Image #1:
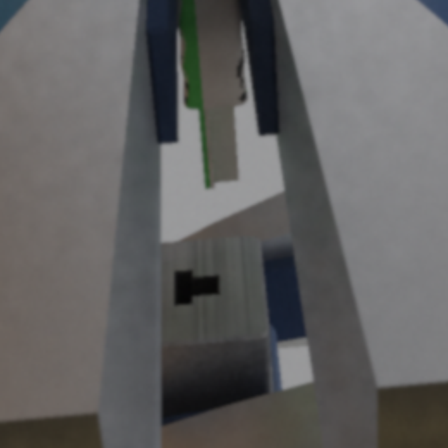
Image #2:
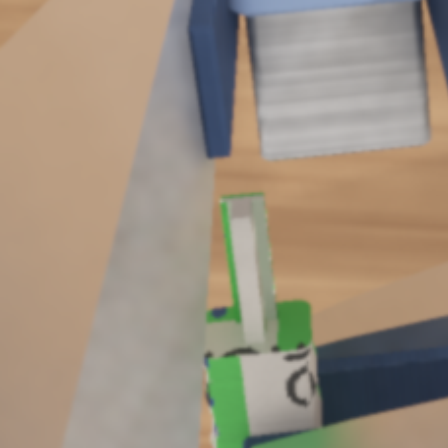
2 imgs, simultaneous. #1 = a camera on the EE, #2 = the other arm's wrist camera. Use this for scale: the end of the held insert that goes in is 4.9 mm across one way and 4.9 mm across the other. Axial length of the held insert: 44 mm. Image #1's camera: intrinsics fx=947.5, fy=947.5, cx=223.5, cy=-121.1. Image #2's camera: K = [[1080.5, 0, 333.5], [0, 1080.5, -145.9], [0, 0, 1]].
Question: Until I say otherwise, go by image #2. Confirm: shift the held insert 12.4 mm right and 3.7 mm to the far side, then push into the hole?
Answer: Yes. It's already straight, so go ahead.
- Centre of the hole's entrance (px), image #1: (196, 286)
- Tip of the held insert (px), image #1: (221, 177)
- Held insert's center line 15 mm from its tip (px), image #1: (214, 87)
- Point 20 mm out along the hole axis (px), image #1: (185, 163)
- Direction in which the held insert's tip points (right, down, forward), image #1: [0.06, 0.93, 0.36]
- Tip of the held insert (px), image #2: (241, 205)
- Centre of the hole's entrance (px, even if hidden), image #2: (342, 112)
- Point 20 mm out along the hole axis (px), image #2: (356, 264)
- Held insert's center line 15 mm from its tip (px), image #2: (255, 320)
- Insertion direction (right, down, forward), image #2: [-0.08, -0.96, -0.27]
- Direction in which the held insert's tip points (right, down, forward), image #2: [-0.09, -0.96, -0.27]
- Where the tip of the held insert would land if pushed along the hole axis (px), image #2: (233, 143)
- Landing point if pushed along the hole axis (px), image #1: (224, 220)
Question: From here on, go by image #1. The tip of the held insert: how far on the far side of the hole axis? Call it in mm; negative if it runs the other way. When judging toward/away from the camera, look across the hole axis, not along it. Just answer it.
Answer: +12.0
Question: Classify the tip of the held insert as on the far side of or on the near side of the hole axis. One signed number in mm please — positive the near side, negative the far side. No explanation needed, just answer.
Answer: -12.0
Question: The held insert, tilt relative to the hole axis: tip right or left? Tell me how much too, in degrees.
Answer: 0°
